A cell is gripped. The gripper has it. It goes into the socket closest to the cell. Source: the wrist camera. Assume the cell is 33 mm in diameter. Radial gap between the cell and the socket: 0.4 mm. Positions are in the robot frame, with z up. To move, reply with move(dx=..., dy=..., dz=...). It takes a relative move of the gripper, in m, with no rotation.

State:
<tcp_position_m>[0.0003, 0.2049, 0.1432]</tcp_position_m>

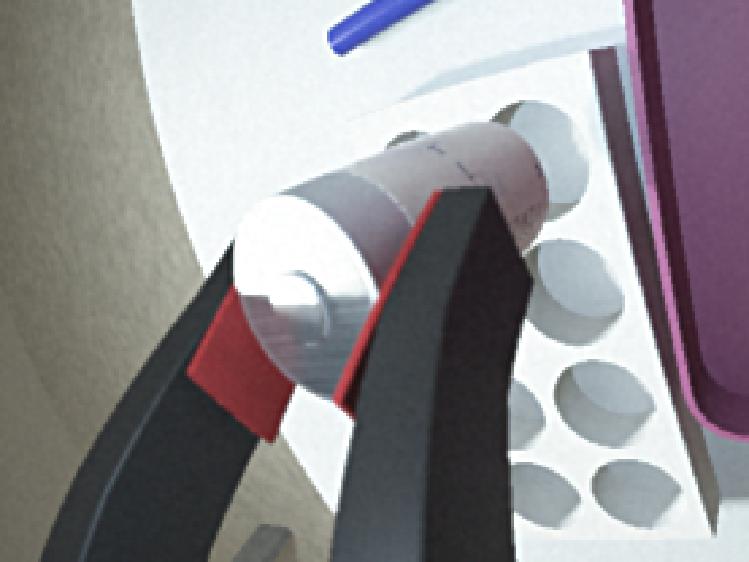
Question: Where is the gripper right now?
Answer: [0.0003, 0.2049, 0.1432]
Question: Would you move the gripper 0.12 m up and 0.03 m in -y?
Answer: move(dx=0.0000, dy=-0.0300, dz=0.1200)
